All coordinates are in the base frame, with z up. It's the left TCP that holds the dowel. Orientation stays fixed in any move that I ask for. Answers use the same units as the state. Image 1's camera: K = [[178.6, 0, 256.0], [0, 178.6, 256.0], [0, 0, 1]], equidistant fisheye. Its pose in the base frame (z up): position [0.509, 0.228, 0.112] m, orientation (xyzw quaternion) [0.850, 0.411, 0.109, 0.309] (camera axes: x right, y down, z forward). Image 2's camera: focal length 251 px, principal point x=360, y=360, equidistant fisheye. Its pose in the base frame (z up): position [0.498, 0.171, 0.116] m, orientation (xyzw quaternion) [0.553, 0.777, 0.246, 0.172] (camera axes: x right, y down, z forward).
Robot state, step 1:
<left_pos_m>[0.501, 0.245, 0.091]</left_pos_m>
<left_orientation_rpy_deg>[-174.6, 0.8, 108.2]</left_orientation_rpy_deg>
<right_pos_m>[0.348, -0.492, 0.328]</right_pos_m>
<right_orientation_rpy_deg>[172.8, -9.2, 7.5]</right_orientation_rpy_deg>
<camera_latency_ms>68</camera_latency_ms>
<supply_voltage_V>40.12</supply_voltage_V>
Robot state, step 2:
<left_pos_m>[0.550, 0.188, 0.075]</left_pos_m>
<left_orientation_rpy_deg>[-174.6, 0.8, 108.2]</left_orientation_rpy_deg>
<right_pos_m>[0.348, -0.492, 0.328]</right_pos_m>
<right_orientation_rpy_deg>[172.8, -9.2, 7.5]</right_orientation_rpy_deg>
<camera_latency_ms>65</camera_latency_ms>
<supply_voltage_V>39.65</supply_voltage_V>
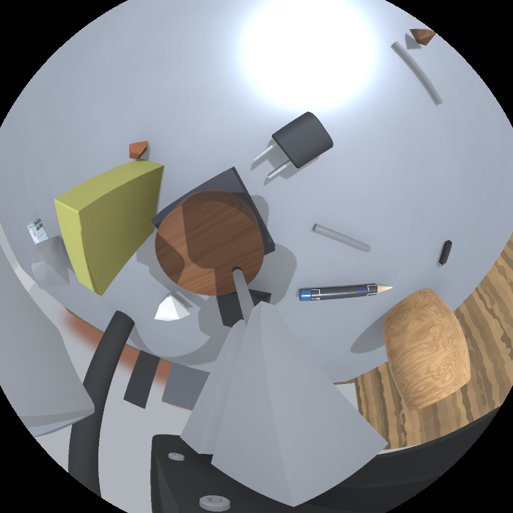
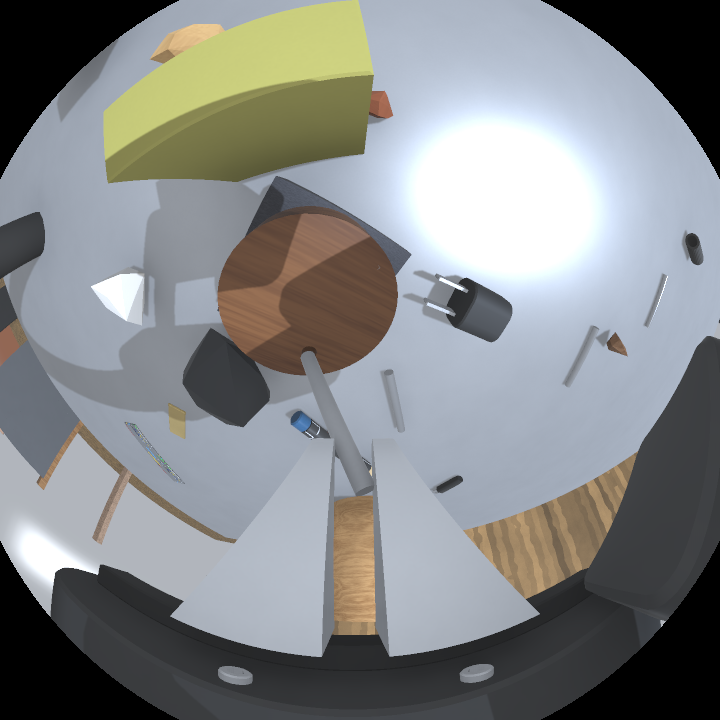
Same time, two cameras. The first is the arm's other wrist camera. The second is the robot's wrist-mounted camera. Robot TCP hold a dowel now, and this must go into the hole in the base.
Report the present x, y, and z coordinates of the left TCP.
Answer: [0.550, 0.188, 0.075]
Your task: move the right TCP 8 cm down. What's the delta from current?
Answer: [0.000, 0.000, -0.080]
